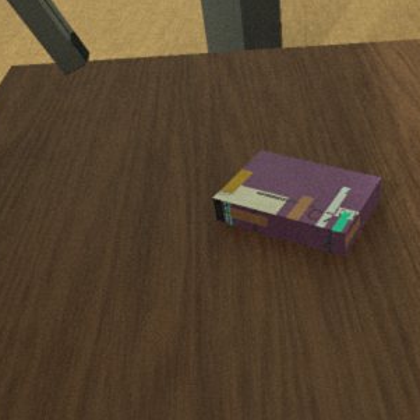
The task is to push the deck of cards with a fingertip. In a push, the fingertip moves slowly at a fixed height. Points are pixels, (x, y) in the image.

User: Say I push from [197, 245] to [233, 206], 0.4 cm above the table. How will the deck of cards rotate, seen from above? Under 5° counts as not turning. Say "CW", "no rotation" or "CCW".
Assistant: CW
